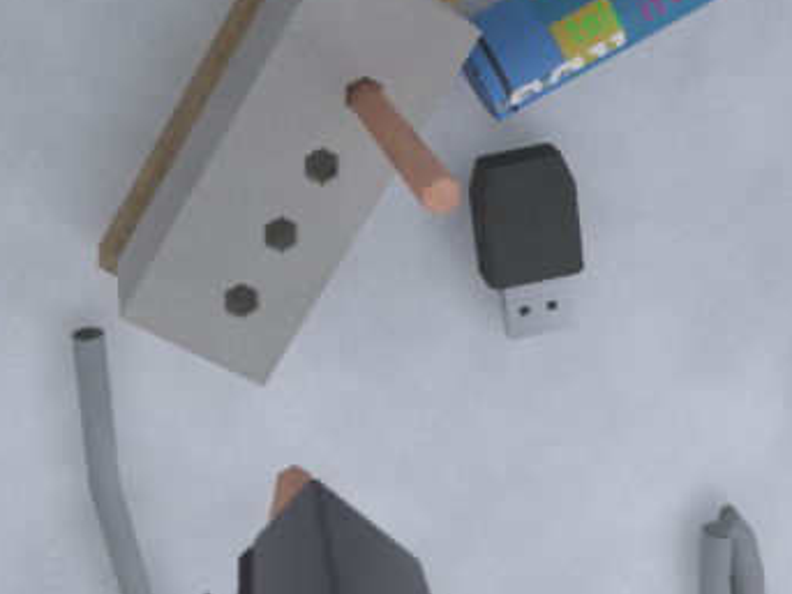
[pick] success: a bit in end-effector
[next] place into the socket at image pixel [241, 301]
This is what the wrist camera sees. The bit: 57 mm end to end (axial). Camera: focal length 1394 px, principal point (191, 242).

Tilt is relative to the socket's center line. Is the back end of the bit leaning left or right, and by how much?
Left, 8°
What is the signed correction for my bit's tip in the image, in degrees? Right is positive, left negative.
-8°
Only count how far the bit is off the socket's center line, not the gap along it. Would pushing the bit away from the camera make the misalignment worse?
Yes
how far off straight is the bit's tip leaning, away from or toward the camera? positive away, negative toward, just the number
+13°
